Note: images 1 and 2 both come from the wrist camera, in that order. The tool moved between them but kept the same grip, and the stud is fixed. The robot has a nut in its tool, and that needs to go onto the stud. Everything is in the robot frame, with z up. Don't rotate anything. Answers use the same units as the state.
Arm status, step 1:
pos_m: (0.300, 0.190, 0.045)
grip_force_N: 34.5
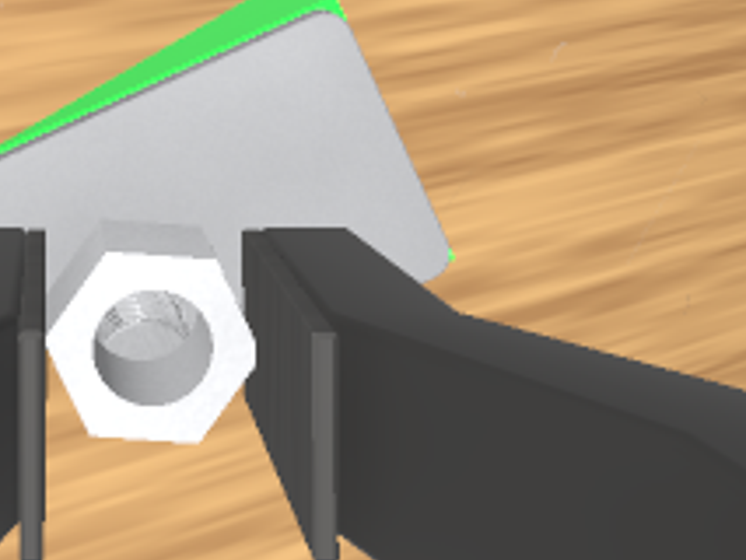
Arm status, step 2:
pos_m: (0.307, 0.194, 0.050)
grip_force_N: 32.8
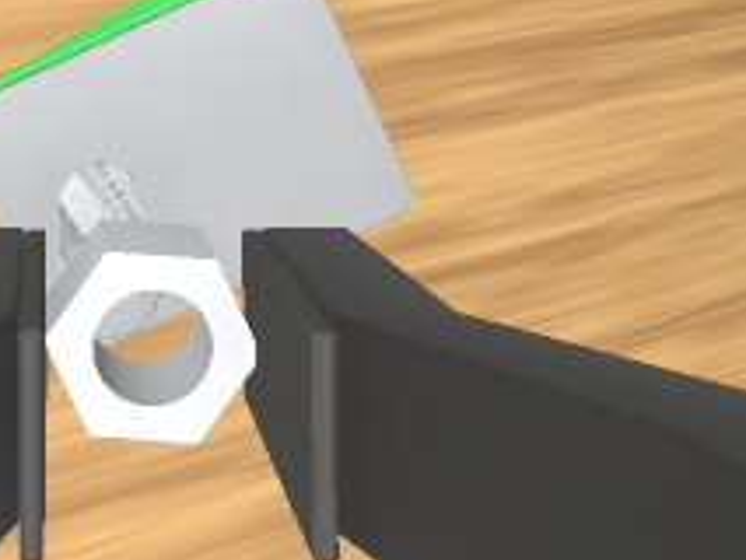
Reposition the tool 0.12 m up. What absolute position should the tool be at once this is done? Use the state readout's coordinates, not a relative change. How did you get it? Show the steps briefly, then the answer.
Now at (0.307, 0.194, 0.050)
Move by (0.000, 0.000, 0.120)
x: 0.307 + 0.000 = 0.307
y: 0.194 + 0.000 = 0.194
z: 0.050 + 0.120 = 0.170
Answer: (0.307, 0.194, 0.170)
